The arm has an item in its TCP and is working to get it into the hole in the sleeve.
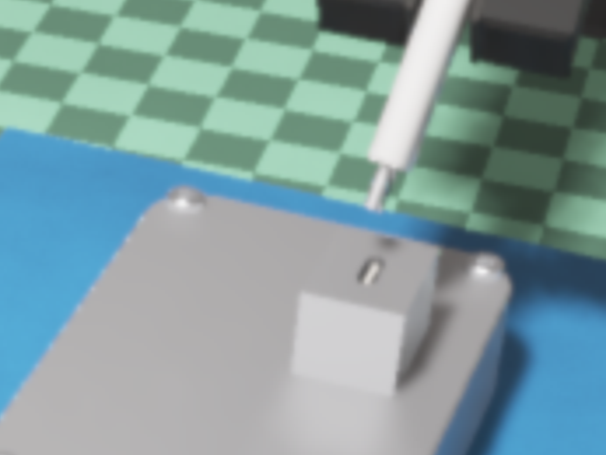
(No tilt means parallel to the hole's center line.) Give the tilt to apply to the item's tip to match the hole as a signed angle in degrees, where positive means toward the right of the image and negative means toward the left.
+13°
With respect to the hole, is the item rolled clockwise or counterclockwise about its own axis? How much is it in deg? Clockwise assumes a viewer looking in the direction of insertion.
Can't tell exactly from this view: somewhere between 21 degrees clockwise and 9 degrees counterclockwise. I'd look again from closer, or from another side.
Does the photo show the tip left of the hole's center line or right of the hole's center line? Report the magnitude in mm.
left, 1.0 mm
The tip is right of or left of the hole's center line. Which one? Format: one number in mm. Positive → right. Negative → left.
-1.0
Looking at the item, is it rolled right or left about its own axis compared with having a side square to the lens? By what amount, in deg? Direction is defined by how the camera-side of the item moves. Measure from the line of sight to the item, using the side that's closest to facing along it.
Hard to tell from this view: probably between 23 degrees left and 8 degrees right. A closer look or another angle would help.
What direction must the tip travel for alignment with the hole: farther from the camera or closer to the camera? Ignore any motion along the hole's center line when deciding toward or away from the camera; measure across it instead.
closer
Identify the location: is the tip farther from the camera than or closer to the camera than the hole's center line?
farther
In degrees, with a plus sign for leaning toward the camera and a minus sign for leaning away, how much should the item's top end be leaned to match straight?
+28°
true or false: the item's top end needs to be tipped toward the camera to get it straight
true
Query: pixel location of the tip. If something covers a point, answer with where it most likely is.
[372, 209]
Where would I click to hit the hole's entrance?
[371, 270]
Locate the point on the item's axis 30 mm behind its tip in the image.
[442, 22]
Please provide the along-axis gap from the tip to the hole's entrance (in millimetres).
8.2 mm
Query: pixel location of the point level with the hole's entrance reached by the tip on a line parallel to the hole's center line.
[366, 256]
